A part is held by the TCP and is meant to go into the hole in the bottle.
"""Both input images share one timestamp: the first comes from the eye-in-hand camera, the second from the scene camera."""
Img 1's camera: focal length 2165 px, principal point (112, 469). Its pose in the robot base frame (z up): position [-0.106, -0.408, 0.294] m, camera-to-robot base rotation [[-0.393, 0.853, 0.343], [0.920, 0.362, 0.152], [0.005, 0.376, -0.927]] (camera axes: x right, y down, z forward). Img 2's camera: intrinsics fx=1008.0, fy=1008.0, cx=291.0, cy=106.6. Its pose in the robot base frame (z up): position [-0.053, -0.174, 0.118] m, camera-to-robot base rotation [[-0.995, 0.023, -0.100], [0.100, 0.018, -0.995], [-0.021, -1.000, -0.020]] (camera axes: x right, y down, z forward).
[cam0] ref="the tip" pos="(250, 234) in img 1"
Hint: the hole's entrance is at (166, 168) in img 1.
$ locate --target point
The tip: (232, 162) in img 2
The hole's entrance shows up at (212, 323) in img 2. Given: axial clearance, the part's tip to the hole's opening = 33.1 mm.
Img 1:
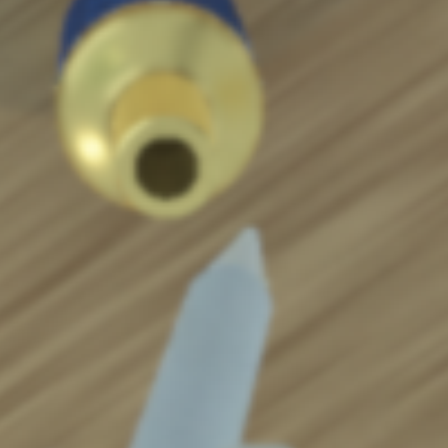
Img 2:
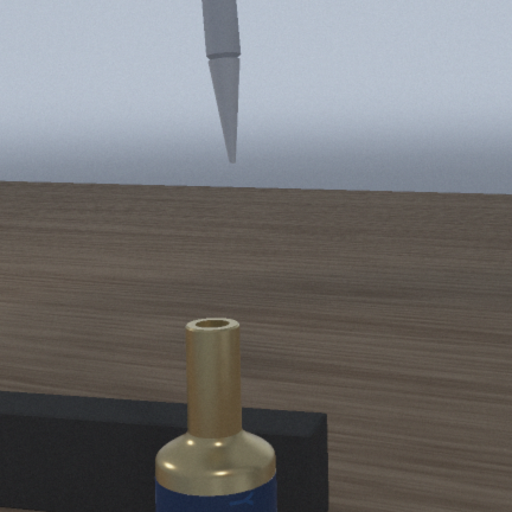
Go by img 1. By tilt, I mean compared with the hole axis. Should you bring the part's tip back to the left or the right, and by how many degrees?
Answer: The left, 8°

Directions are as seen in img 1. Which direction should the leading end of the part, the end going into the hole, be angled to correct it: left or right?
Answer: left

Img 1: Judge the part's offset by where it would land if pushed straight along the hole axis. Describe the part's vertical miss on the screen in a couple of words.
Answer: Too far up

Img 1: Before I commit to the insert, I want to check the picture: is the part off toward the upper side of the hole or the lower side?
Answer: It's off toward the upper side in the picture.
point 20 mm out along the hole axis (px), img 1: (172, 219)
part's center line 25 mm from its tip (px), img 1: (224, 318)
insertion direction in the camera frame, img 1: [-0.01, -0.38, 0.93]
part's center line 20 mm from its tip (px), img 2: (224, 63)
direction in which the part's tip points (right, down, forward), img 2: [0.09, 0.99, -0.11]
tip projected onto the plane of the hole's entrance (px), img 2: (236, 328)
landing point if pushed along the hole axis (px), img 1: (229, 147)

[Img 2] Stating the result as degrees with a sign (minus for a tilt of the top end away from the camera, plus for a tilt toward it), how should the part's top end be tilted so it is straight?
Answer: +8°

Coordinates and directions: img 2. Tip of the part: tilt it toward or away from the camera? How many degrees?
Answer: Away, 8°
